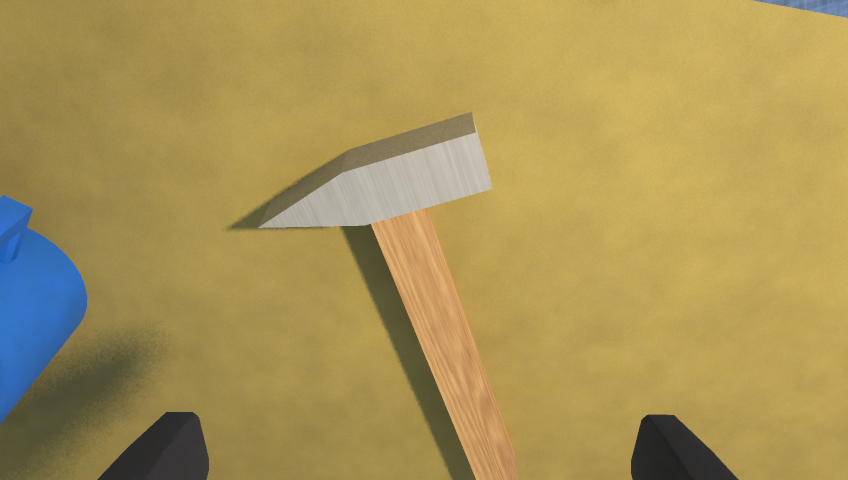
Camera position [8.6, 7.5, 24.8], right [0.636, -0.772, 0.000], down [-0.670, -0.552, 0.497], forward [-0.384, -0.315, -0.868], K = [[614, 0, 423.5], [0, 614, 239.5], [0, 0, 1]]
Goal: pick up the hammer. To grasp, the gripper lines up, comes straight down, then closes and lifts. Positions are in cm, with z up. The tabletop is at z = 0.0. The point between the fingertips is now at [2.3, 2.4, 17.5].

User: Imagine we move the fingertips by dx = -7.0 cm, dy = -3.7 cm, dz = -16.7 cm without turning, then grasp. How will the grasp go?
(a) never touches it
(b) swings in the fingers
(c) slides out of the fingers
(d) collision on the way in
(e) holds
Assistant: e

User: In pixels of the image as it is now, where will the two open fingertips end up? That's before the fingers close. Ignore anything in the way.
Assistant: [309, 279] and [465, 280]
